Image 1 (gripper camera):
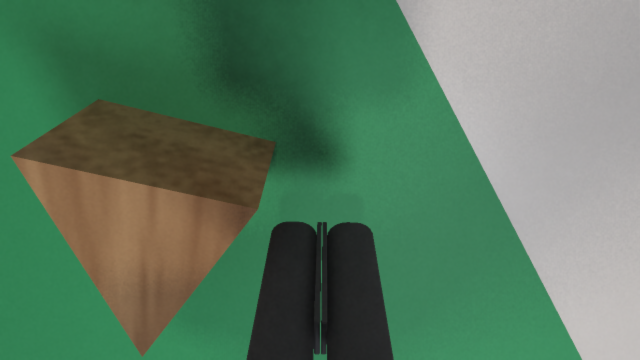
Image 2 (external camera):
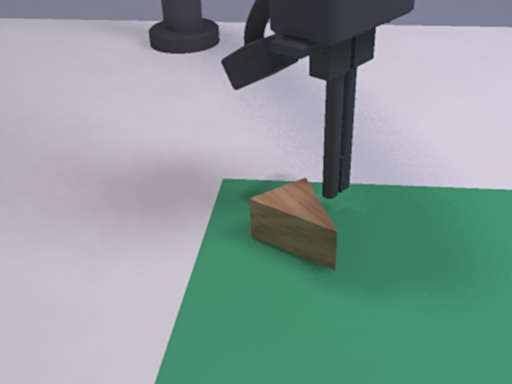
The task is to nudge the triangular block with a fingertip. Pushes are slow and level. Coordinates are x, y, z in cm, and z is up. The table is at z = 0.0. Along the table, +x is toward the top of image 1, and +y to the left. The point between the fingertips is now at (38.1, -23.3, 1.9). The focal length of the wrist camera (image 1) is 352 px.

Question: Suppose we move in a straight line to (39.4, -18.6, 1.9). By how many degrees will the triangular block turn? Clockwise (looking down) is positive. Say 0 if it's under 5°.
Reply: -58

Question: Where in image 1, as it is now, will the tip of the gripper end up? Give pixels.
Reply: (118, 191)

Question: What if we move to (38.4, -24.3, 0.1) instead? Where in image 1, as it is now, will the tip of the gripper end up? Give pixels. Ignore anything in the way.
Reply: (354, 185)
